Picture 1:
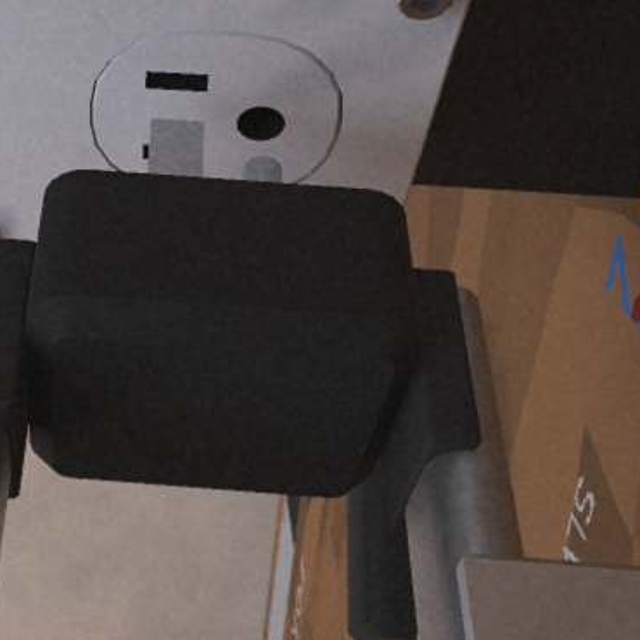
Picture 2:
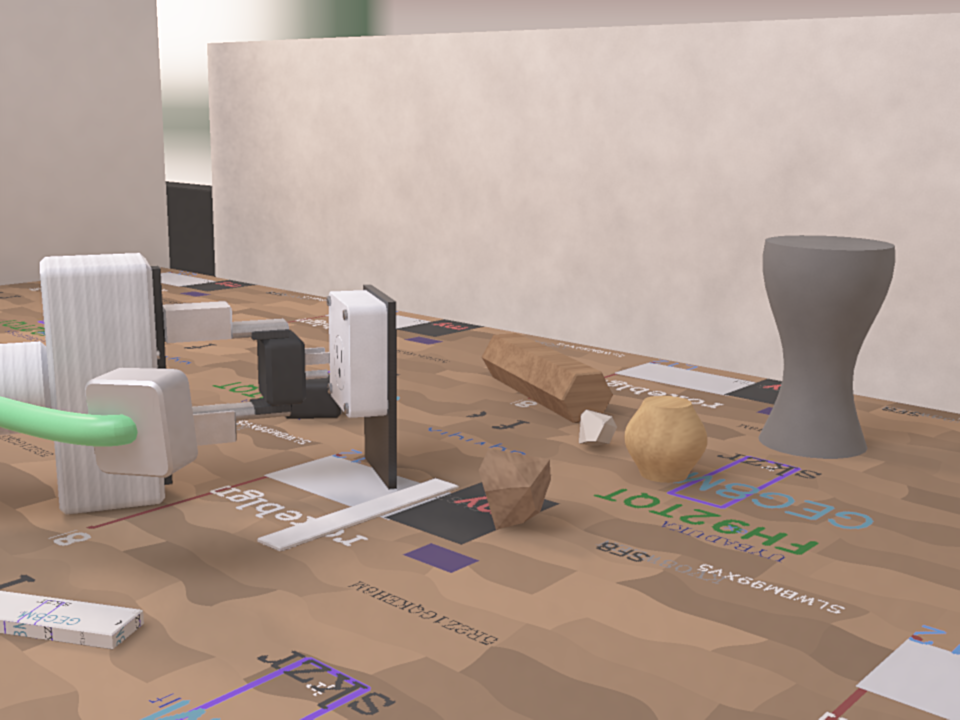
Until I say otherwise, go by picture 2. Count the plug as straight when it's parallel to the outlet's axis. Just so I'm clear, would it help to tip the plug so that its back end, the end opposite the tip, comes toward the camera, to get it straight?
No
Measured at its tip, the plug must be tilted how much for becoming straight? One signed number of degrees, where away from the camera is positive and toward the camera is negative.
-2°
